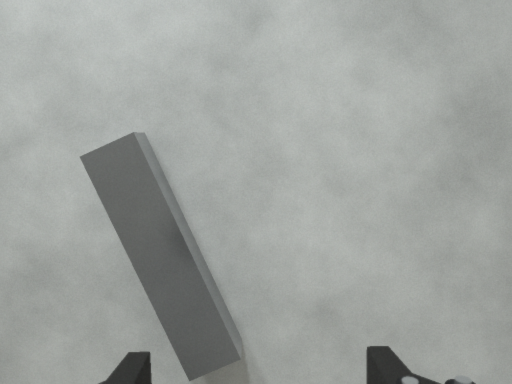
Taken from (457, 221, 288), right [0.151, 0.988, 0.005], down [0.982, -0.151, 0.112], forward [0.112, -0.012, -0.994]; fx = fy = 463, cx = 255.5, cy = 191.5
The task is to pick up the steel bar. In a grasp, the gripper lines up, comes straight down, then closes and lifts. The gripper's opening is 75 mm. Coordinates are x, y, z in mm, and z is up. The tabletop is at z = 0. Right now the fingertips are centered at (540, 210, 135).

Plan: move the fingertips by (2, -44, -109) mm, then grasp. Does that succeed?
No.

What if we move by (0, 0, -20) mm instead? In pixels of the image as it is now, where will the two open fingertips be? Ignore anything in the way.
(162, 356) and (354, 352)

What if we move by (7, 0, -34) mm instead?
(172, 355) and (349, 351)

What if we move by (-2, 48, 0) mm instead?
(288, 357) and (504, 352)
